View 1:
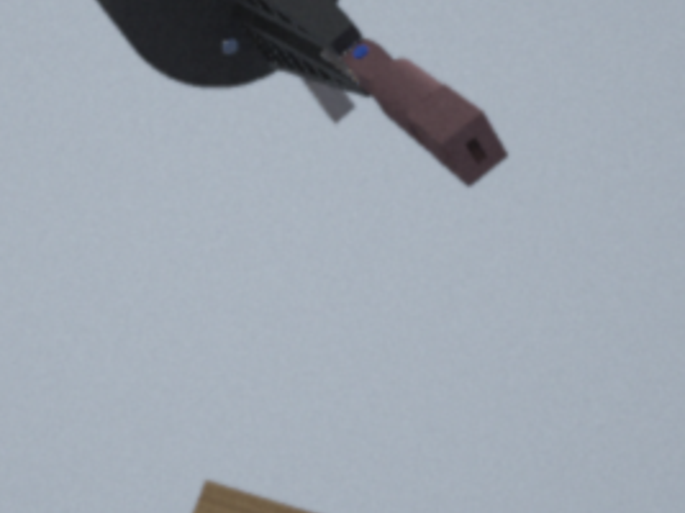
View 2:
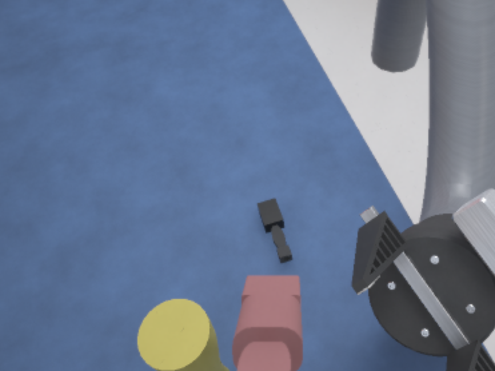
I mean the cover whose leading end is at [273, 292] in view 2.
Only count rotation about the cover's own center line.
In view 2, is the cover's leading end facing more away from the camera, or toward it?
Away
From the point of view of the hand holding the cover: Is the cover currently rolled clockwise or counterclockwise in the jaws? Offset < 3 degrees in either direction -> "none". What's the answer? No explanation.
none
